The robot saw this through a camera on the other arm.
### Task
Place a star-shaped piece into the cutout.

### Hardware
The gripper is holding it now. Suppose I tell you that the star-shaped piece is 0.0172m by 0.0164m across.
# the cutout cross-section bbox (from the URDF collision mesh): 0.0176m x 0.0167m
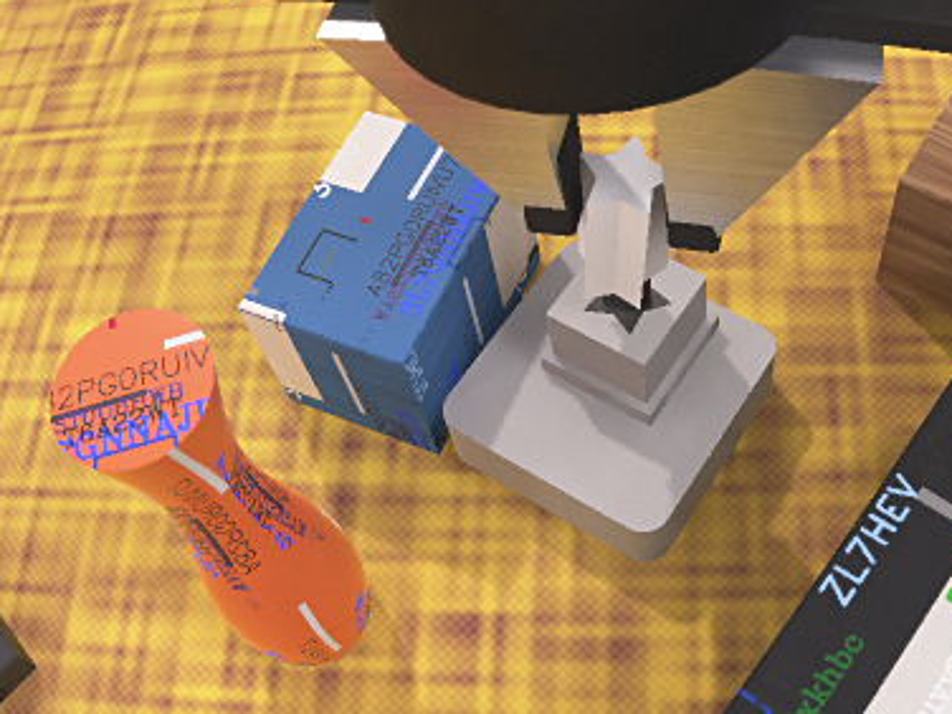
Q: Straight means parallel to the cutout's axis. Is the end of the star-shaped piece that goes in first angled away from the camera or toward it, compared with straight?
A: away
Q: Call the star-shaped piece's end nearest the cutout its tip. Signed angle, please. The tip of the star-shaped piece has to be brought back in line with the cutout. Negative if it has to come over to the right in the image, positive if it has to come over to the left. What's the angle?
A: -4.4°
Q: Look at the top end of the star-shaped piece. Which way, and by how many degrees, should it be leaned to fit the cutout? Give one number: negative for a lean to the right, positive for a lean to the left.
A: +4.4°
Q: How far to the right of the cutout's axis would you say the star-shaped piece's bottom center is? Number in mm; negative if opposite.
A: -1
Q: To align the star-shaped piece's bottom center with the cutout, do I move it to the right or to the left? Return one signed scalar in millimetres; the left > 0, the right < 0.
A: -1
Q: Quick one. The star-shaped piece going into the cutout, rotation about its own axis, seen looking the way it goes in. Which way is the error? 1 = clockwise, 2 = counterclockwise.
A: 2
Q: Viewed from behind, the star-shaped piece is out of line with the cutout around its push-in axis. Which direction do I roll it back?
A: Clockwise
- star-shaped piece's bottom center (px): x=619, y=271
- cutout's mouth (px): x=626, y=295
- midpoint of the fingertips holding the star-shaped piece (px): x=627, y=216
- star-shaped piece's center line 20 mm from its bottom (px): x=623, y=211
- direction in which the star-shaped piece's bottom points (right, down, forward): [-0.10, 0.44, 0.89]
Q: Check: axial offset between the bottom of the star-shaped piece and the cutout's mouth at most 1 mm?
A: no
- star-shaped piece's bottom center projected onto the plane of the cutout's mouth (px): x=622, y=301
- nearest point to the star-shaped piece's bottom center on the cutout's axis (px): x=624, y=264
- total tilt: 5.6°
